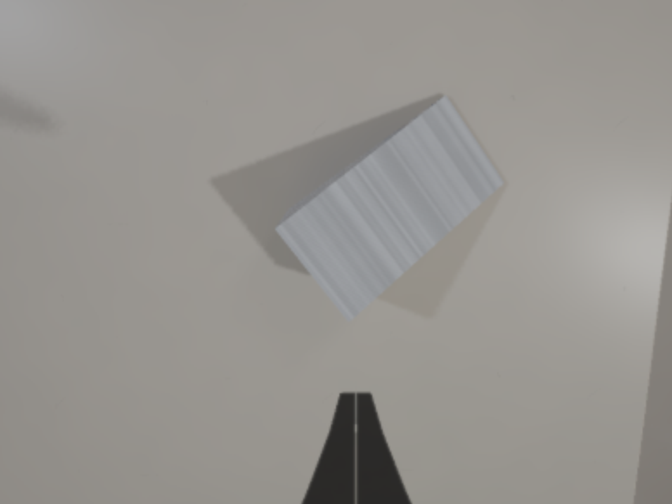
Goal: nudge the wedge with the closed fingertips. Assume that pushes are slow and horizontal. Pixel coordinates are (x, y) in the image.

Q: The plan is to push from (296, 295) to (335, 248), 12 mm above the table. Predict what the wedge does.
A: It slides along with almost no turn.
